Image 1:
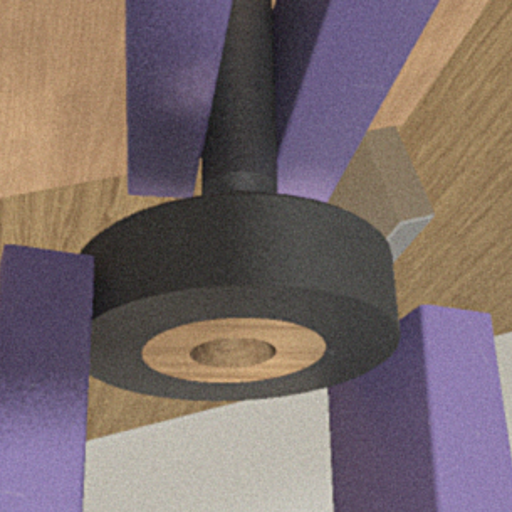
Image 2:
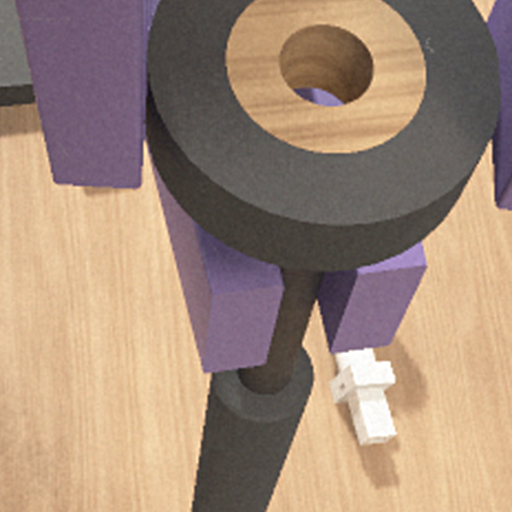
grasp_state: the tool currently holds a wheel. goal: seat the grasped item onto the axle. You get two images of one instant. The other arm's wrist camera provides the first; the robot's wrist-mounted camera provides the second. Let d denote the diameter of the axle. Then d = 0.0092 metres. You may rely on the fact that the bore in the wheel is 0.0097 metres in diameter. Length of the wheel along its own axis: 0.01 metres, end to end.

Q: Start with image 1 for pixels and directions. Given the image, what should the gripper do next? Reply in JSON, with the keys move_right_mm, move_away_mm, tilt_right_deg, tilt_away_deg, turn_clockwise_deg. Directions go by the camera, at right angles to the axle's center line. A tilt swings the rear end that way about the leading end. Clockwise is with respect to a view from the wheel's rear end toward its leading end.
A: {"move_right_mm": 1.2, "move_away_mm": 1.4, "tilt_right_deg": -1, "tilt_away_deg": -1, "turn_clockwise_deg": 0}
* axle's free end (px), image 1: (239, 204)
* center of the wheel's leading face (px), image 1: (229, 271)
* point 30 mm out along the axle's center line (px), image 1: (242, 446)
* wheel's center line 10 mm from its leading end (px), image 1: (232, 352)
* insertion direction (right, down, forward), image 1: [0.02, -0.95, 0.31]
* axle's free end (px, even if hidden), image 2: (312, 182)
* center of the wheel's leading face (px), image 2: (309, 125)
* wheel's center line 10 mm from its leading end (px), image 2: (326, 65)
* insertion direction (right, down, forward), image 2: [-0.07, 0.29, 0.95]
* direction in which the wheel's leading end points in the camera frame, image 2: [-0.10, 0.29, 0.95]
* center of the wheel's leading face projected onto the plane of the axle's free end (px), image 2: (298, 175)
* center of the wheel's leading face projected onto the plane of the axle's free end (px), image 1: (229, 198)
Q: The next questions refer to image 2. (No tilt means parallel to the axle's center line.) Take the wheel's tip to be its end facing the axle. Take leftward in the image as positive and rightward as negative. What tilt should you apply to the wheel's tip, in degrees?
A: -2°
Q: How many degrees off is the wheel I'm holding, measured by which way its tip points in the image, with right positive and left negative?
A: -2°
